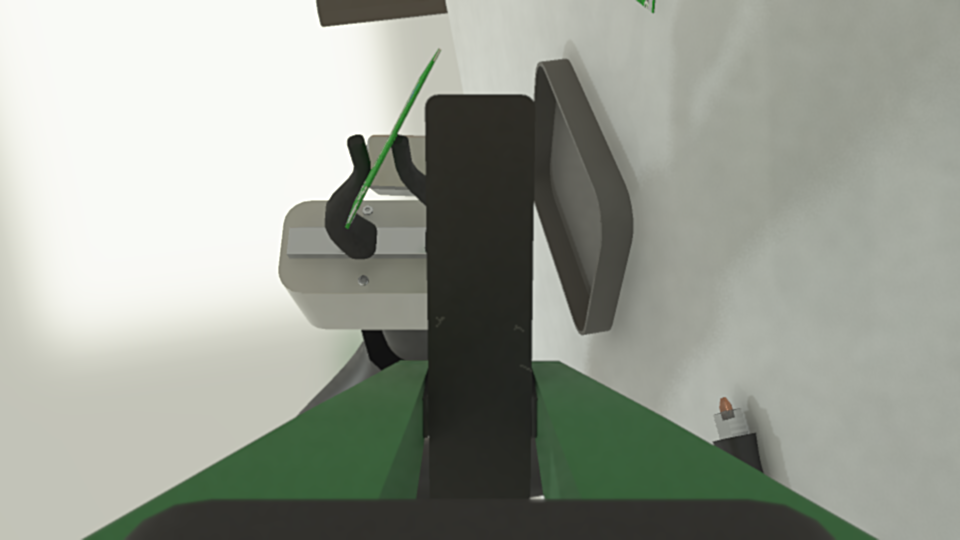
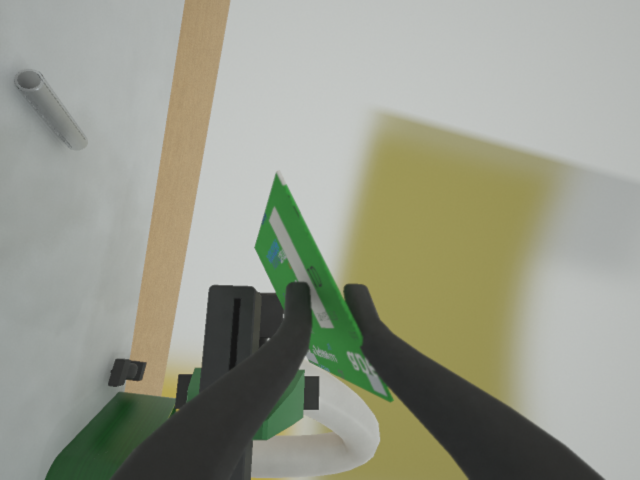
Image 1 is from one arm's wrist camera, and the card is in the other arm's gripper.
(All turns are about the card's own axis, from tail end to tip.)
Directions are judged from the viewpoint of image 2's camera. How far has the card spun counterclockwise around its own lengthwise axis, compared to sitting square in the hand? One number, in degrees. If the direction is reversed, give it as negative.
+29
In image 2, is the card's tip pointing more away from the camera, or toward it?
away
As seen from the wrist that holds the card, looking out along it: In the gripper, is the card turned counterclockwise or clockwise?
counterclockwise
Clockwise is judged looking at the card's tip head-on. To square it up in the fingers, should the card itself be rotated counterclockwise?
yes
